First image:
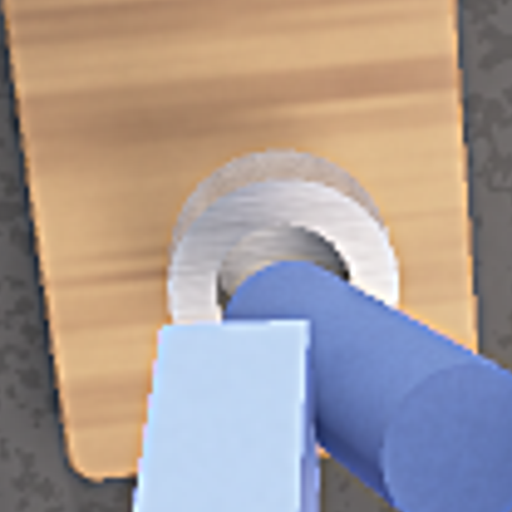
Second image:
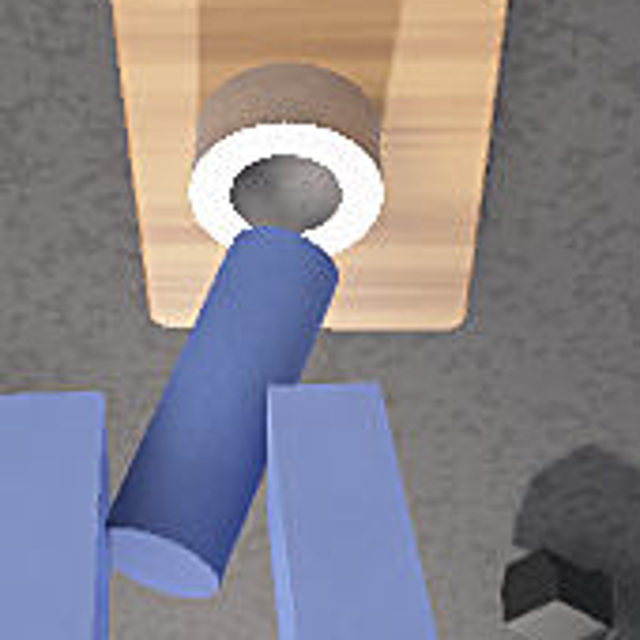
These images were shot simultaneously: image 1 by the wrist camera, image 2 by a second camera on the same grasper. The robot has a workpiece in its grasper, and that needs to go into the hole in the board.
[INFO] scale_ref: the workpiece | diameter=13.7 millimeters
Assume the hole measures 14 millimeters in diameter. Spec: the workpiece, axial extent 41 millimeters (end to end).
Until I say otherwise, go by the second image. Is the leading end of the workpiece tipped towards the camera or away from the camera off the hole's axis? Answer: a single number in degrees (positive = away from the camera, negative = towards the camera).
-6

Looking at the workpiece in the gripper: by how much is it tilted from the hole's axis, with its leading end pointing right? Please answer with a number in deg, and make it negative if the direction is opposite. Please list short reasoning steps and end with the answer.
Leading end at x=283, y=264
30 mm back along its center line: x=195, y=474
If it were straight, that would be at x=277, y=473
The difference has a component of 83.0 px left
At about 9.41 px/mm, that's 83.0 / 9.41 = 8.8 mm
Its back end leans asin(8.8 / 30) = 17° that way, so its leading end points right
Answer: 17
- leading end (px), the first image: x=288, y=329
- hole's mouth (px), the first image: x=284, y=290
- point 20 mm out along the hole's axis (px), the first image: x=292, y=362
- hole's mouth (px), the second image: x=285, y=195
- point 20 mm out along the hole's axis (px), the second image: x=282, y=317
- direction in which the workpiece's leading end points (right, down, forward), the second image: [0.37, -0.78, 0.51]
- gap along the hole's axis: 11.6 mm
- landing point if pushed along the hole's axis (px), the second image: x=285, y=196
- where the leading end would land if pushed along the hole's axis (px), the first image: x=284, y=289
